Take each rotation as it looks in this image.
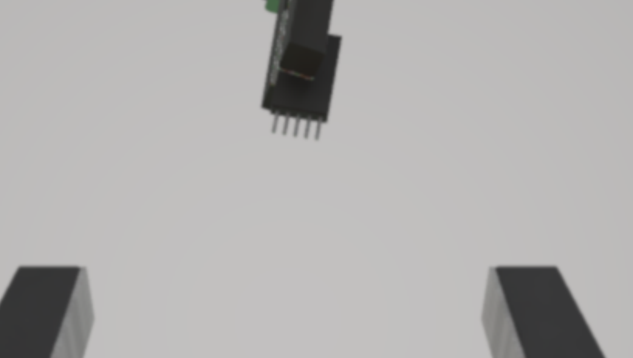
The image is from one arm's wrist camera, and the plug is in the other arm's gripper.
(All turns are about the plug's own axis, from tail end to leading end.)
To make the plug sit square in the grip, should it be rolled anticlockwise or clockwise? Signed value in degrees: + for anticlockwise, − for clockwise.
-14
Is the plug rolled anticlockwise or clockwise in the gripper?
Anticlockwise
